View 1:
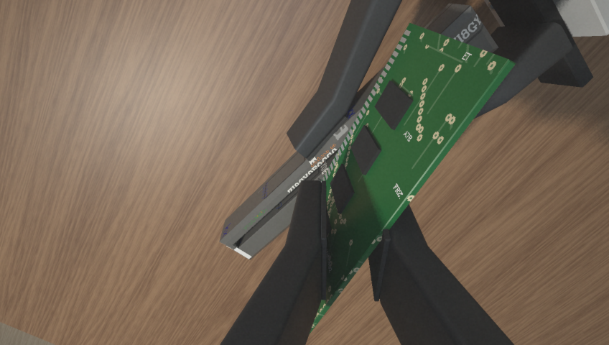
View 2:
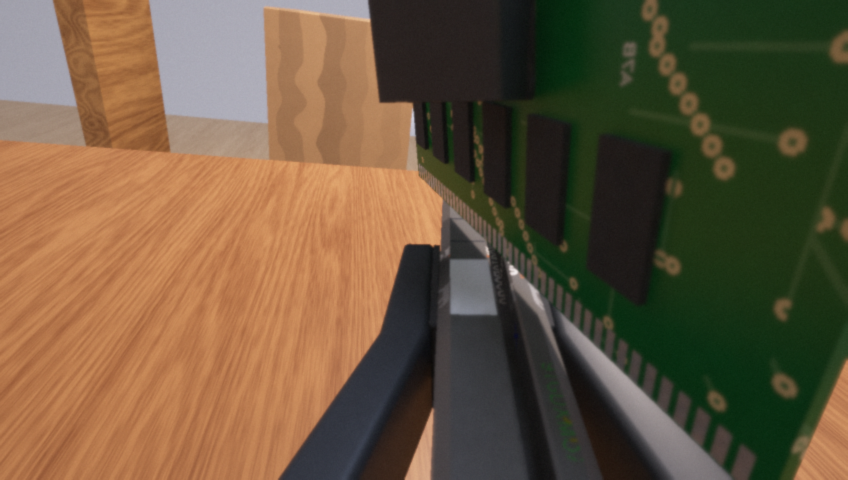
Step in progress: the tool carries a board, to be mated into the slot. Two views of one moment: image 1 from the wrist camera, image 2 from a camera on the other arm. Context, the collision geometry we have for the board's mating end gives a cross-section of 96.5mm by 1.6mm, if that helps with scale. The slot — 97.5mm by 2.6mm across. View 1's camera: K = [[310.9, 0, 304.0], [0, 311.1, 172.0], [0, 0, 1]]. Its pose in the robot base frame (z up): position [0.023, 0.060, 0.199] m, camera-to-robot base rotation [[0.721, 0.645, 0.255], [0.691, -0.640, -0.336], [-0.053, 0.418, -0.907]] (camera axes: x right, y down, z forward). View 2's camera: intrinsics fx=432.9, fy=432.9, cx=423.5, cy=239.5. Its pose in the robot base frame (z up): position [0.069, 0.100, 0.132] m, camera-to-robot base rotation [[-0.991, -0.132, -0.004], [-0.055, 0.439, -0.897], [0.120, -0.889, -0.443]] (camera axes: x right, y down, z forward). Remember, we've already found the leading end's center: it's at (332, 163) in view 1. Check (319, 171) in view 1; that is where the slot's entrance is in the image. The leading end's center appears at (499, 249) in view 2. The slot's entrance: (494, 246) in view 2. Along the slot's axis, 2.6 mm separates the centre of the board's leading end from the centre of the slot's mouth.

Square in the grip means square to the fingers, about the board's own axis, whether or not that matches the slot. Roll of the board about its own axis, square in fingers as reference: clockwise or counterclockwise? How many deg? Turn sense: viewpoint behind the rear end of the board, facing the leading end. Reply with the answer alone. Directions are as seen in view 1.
Clockwise, 26°
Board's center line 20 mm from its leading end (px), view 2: (499, 134)
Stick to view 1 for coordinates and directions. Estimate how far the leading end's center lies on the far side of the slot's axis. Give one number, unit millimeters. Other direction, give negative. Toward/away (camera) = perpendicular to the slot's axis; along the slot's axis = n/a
-3.7
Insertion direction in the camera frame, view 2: [0.02, 0.90, 0.43]
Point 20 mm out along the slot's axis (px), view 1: (324, 204)
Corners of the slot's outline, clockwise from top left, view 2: (474, 173), (483, 173), (557, 474), (528, 473)
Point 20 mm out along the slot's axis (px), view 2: (500, 141)
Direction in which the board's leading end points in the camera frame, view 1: [-0.08, -0.54, 0.84]
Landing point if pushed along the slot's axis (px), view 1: (332, 160)
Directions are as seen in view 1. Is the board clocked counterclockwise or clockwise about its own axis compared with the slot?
Counterclockwise
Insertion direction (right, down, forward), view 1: [-0.04, -0.51, 0.86]
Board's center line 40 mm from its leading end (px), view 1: (359, 249)
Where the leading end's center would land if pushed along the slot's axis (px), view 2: (498, 262)
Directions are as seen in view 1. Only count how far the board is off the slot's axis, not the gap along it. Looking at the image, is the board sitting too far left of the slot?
No
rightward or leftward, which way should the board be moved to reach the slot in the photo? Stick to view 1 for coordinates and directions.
leftward
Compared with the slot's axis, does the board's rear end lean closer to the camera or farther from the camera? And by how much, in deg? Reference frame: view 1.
Farther, 3°
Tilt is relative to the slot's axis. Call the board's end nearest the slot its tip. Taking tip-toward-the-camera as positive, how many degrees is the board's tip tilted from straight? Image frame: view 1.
3 degrees
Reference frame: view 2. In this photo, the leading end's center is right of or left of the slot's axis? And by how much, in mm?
Right, 0.8 mm
